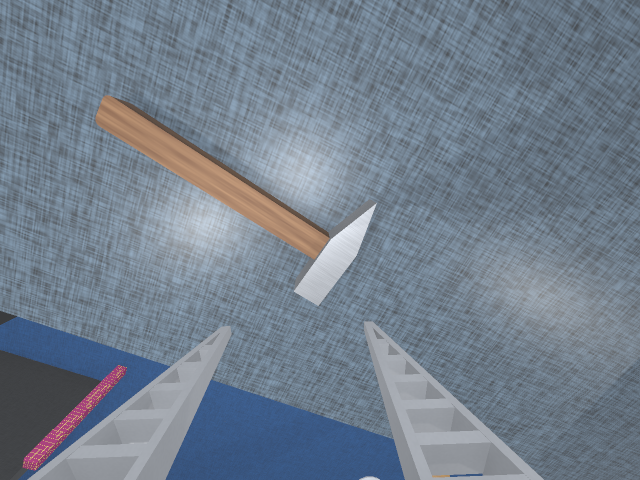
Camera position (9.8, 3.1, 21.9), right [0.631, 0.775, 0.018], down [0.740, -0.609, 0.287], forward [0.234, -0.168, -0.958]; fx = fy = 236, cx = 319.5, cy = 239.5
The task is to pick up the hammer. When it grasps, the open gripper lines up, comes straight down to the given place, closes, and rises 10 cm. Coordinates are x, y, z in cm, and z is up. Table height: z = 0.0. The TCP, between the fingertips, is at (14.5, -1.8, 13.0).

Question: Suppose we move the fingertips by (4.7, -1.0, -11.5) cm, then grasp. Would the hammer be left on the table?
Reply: Yes

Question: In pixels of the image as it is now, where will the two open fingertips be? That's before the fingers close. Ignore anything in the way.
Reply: (299, 289) and (360, 287)

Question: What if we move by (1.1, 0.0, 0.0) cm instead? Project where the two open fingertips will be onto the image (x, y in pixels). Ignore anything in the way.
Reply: (248, 346) and (378, 341)

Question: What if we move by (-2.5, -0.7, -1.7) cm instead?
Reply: (196, 283) and (316, 279)

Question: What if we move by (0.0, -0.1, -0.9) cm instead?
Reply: (235, 319) and (358, 315)

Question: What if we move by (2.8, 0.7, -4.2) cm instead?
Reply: (292, 308) and (385, 305)
